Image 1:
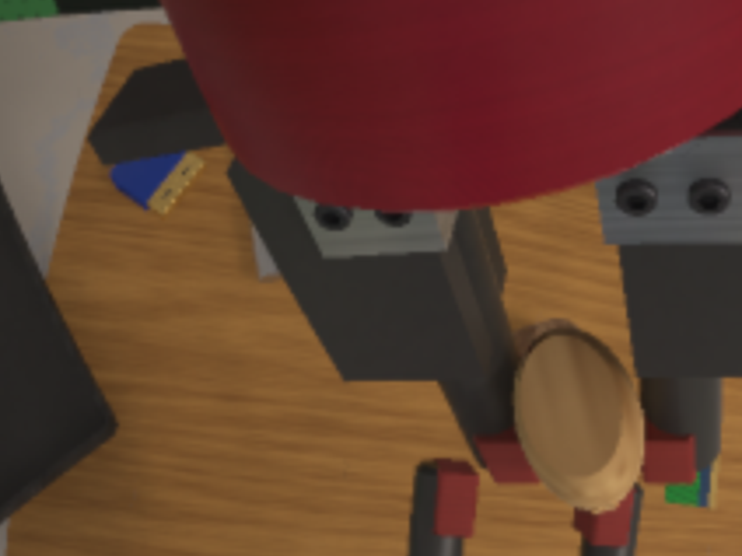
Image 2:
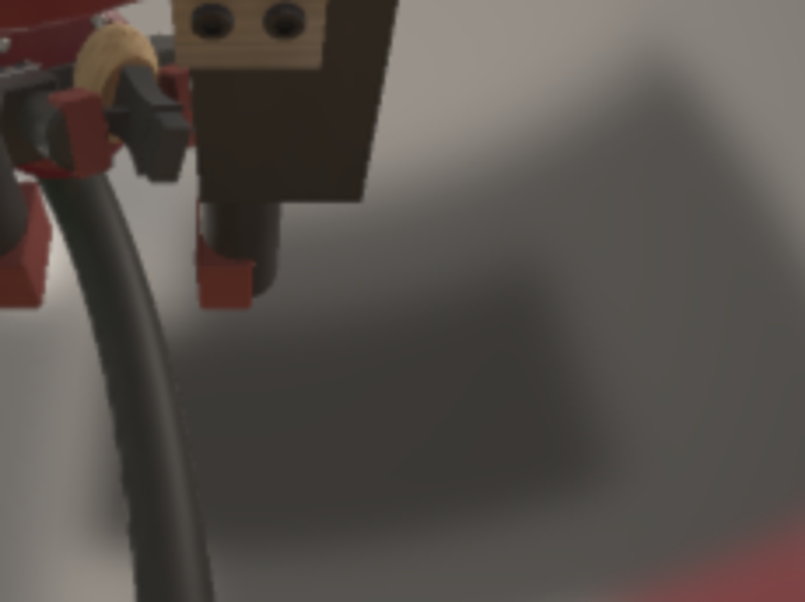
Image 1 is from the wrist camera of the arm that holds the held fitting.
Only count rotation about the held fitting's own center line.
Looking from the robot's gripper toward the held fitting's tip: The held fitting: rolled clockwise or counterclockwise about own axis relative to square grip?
counterclockwise
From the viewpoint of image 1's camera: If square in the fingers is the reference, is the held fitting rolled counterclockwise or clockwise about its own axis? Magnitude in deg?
counterclockwise, 16.3 degrees
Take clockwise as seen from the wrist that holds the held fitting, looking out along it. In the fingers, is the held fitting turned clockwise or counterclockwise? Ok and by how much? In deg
counterclockwise, 16.3 degrees
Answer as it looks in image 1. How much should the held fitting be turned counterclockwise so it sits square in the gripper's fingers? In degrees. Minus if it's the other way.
-16.3
